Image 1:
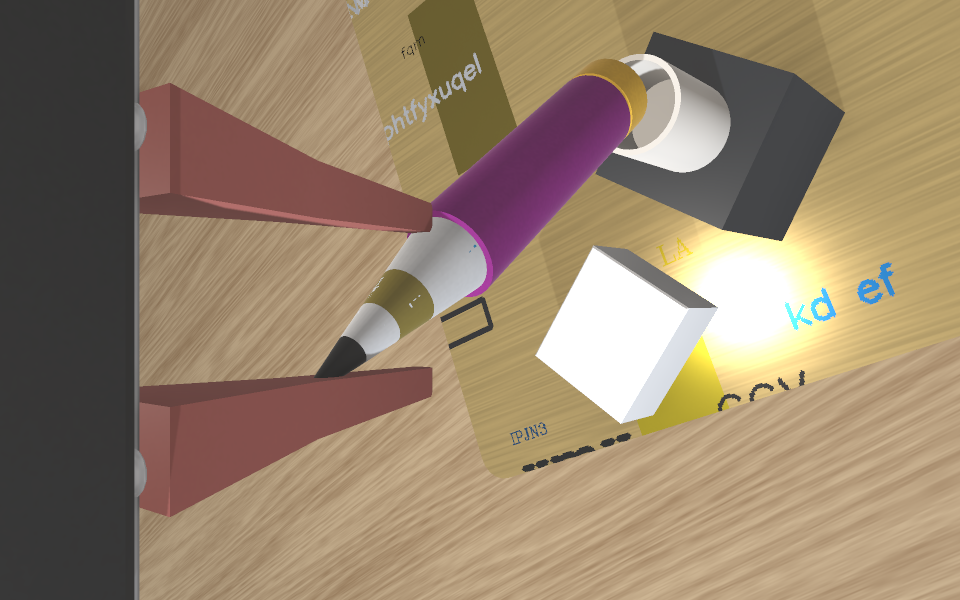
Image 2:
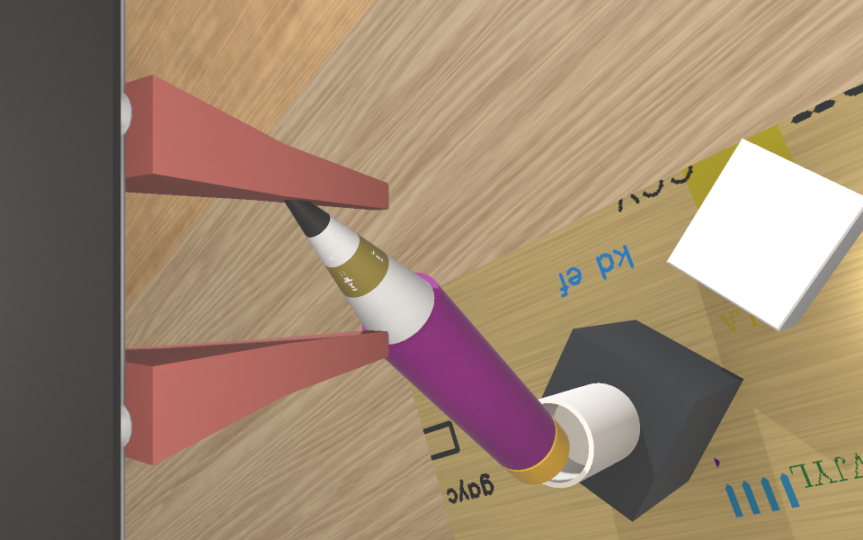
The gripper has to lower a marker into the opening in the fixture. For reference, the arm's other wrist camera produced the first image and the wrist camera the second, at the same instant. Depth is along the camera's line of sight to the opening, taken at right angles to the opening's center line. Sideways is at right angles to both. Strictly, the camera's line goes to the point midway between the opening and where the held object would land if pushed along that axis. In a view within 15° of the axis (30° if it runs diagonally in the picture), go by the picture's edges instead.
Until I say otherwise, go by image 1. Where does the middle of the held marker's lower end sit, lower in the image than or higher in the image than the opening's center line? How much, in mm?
Higher, 0.2 mm
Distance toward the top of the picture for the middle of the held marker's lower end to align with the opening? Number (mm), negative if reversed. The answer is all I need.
-0.2
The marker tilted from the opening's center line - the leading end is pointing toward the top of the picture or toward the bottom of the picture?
Up
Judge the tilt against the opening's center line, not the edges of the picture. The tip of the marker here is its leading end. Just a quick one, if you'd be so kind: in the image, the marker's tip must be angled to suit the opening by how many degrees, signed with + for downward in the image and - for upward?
+31°
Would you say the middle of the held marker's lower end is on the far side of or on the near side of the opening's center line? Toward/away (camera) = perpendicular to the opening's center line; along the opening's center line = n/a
Far side
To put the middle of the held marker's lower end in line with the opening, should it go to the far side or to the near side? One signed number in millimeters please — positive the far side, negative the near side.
-0.9
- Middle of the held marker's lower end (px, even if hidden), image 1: x=612, y=94
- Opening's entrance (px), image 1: x=633, y=104
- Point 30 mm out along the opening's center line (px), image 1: x=566, y=76
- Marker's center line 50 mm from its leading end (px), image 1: x=502, y=202
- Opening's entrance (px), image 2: x=552, y=442
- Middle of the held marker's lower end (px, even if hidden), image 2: x=538, y=452
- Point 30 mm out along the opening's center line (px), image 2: x=491, y=467
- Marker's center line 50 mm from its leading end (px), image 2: x=445, y=357
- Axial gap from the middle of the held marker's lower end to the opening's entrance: 9.0 mm
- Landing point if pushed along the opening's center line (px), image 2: x=554, y=445
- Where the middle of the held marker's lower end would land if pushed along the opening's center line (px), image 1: x=630, y=102
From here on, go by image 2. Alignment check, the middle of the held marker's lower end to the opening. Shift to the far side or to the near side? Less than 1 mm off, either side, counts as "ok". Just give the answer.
ok
